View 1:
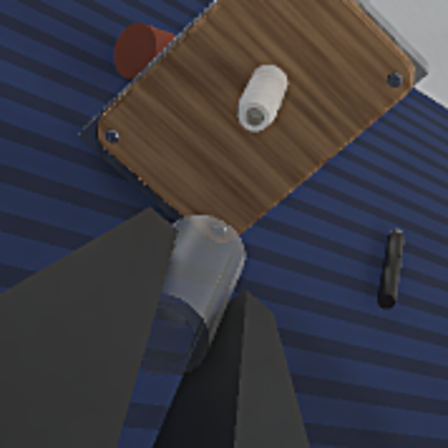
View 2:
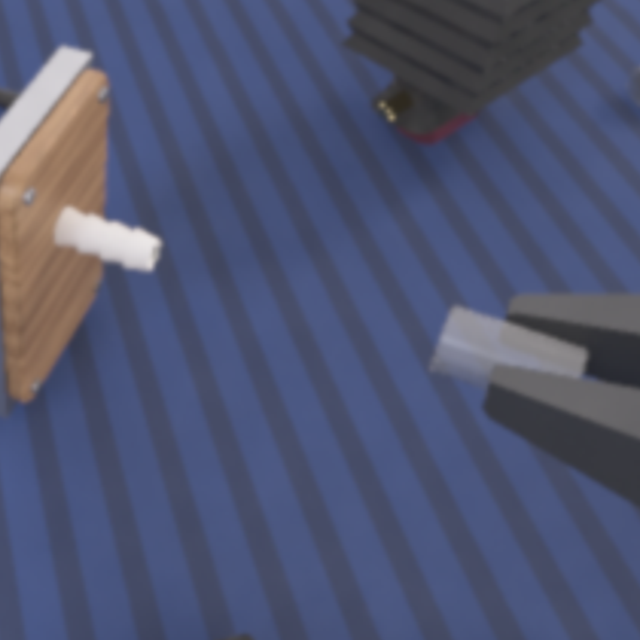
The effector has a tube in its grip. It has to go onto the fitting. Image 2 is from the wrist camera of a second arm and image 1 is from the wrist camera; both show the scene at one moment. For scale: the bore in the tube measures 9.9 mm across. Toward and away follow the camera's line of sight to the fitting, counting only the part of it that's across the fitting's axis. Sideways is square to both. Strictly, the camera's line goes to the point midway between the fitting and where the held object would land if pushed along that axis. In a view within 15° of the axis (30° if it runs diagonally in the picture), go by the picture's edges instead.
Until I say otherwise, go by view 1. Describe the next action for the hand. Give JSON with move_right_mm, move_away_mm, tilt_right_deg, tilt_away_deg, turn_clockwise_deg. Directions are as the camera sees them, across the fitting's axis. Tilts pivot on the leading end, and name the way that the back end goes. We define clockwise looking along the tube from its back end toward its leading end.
{"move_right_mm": -1.5, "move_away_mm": 2.8, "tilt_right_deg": 2, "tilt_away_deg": 2, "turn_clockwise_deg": 0}
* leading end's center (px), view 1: (204, 251)
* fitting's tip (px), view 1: (253, 117)
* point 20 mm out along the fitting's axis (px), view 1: (238, 152)
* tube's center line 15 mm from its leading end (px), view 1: (180, 296)
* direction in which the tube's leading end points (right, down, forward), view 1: [0.07, -0.37, 0.93]
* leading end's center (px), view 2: (440, 337)
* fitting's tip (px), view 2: (153, 255)
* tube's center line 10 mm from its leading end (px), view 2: (490, 354)
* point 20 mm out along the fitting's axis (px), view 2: (236, 282)
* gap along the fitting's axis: 64.1 mm
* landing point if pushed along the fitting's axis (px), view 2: (154, 245)
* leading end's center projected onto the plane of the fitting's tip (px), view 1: (264, 109)
